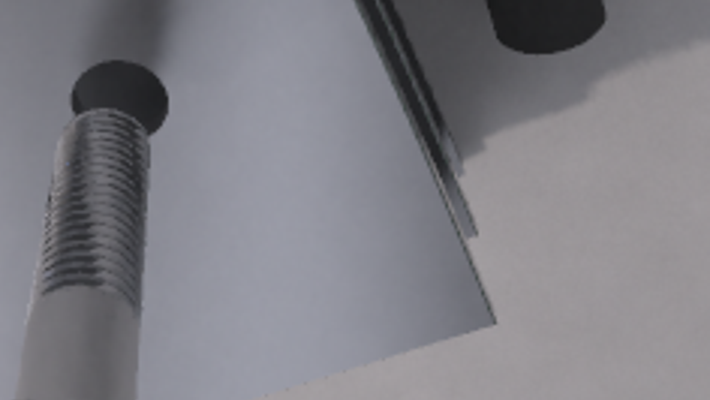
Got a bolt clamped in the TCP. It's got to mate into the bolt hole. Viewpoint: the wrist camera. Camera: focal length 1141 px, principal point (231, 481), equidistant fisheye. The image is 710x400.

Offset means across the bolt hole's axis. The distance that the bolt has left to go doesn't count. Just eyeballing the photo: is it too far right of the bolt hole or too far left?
It's too far left.

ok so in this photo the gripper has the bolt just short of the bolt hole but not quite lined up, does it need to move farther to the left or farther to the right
farther to the right
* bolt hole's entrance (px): (119, 102)
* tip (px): (104, 146)
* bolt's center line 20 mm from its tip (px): (93, 240)
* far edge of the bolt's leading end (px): (97, 183)
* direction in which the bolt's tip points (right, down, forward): [-0.02, -0.75, 0.66]
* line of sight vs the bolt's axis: 32°
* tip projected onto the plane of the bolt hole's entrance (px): (114, 102)
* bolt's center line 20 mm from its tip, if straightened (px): (84, 242)
